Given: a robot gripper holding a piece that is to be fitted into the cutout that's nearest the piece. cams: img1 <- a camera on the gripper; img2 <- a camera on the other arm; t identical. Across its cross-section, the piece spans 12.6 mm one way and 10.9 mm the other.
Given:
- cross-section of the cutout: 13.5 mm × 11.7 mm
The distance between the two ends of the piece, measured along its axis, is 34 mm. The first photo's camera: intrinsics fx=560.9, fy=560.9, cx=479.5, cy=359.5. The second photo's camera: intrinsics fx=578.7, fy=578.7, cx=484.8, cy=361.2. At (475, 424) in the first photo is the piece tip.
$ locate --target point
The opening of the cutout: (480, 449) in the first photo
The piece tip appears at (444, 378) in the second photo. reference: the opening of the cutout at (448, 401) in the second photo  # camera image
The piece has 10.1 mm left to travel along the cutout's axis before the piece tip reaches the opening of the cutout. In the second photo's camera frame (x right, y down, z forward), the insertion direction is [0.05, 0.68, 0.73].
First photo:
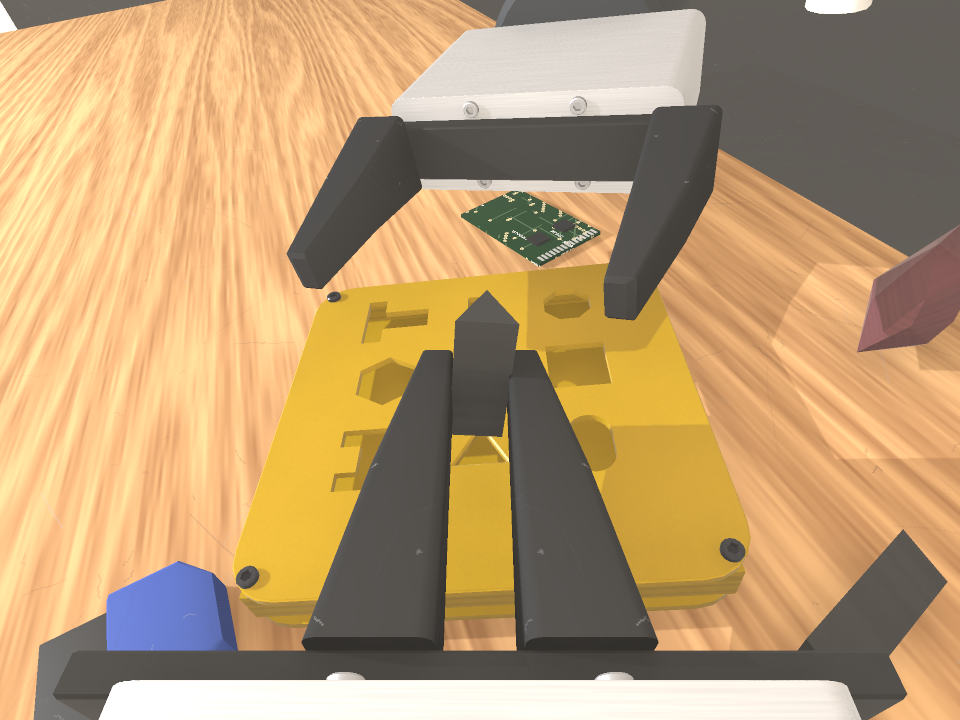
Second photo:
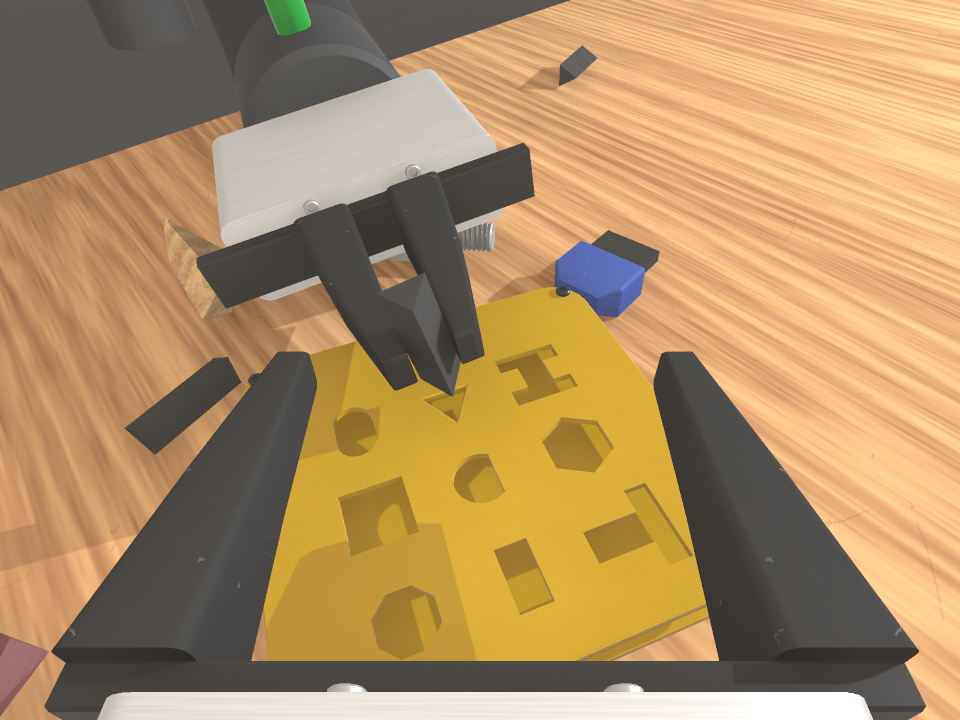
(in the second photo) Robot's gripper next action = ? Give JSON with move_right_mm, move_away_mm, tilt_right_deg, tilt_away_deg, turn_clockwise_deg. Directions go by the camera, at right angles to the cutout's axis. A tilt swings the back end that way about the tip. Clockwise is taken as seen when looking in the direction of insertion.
{"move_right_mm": 0.0, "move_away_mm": 0.1, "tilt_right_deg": 10, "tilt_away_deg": 3, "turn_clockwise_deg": 0}
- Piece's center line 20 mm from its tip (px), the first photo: (481, 363)
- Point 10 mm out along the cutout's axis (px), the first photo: (475, 424)
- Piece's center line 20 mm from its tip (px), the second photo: (423, 332)
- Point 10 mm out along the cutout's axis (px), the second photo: (444, 378)
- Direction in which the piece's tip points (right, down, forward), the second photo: [0.22, 0.61, 0.76]
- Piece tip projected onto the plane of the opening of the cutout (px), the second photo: (448, 401)
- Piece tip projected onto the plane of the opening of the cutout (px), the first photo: (480, 449)
